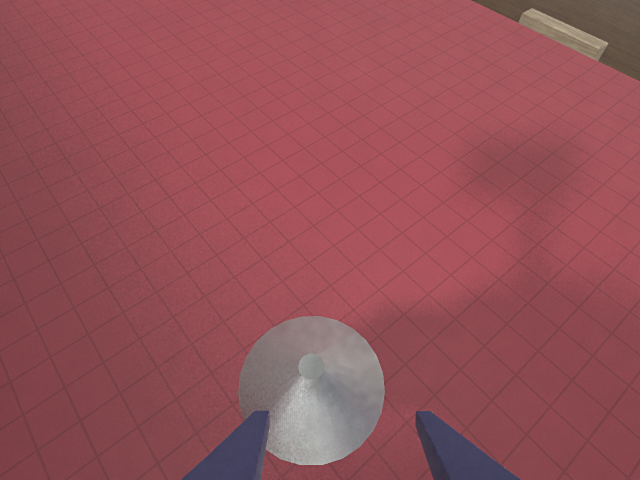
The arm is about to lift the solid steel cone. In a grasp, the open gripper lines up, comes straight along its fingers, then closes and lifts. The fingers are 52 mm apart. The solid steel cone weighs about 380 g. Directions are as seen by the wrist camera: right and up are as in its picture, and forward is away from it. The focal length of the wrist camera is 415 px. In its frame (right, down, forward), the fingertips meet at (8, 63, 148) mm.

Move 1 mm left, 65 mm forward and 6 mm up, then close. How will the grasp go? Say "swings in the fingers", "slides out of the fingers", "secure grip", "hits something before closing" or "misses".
hits something before closing

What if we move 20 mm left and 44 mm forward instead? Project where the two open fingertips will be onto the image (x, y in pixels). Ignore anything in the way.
(237, 376) and (349, 376)
